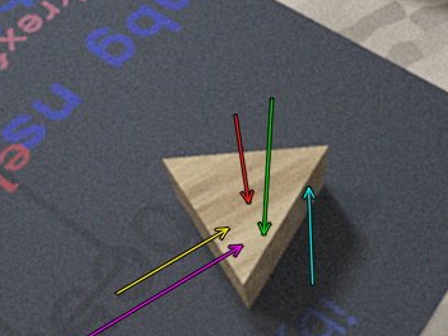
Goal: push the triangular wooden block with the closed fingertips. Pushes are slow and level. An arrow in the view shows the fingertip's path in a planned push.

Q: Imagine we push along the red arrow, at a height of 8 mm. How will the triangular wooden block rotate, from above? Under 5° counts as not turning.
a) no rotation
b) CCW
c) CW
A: a
